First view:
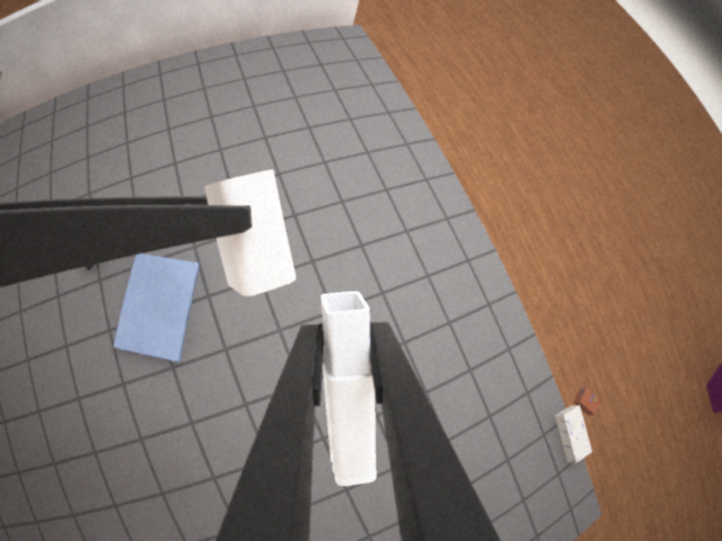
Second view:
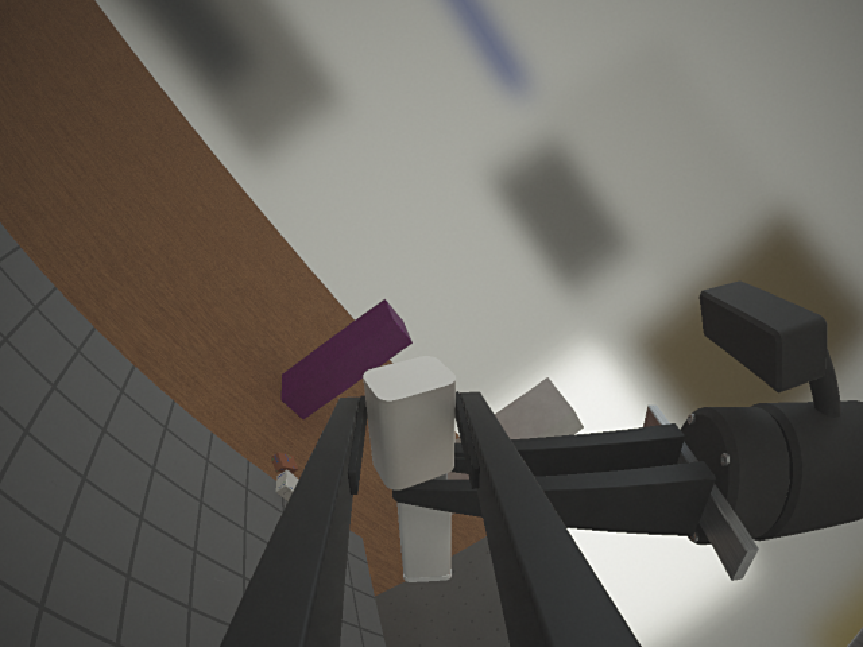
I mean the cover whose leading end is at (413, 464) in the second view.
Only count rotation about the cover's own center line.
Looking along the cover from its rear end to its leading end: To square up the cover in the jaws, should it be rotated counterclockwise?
no
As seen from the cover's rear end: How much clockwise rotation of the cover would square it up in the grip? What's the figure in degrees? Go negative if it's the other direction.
23
